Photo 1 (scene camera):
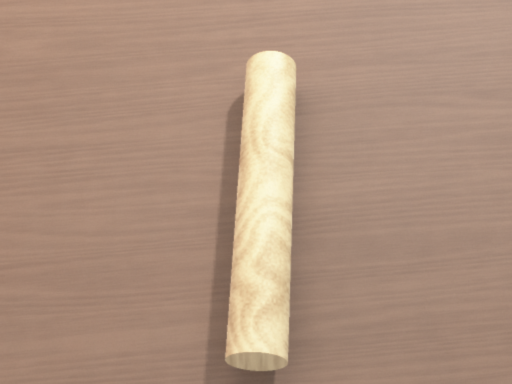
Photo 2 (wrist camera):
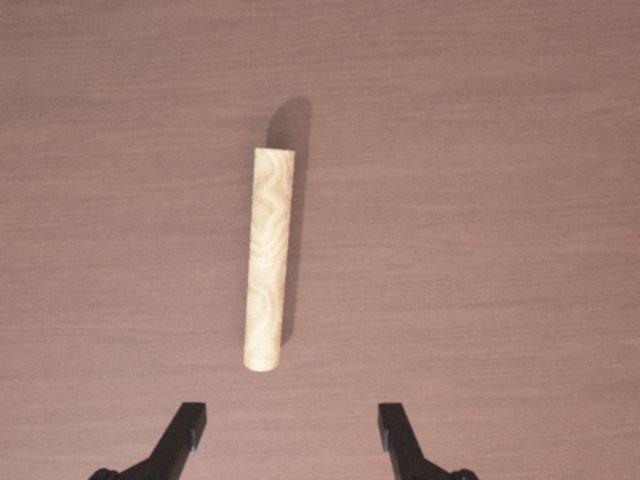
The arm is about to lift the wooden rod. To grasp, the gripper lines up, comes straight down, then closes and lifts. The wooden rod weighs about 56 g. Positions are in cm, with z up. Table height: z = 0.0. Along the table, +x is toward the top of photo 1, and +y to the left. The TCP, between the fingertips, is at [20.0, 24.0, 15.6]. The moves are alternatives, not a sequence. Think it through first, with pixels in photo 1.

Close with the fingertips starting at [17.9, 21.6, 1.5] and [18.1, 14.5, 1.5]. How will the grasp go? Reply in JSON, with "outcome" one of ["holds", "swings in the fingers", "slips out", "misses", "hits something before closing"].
Open fingertips: [259, 195] and [405, 191]
Their height above the table: 1.5 cm
Way in: a finger hits the wooden rod at [258, 191].
Answer: {"outcome": "hits something before closing"}

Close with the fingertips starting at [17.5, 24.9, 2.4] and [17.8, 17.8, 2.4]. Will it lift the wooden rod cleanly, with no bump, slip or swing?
Open fingertips: [187, 192] and [337, 188]
Their height above the table: 2.4 cm
Way in: clear.
The fingers overlap it by 0.3 cm from their tips.
They meet a corner or a slope.
That's too steep for friction to hold.
Answer: No.

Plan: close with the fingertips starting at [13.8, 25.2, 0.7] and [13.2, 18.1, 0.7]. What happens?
Open fingertips: [180, 279] and [333, 291]
Their height above the table: 0.7 cm
Way in: clear.
The fingers overlap it by 2.0 cm from their tips.
Width at the pads: 2.6 cm
Once gripped, the pads press on it head-on.
Weight: about 56 g
Center of mass: [264, 197], 4.3 cm horizontally from the middle of where it's gripped
The pads can hold that.
Answer: It's held firmly, and lifts cleanly.
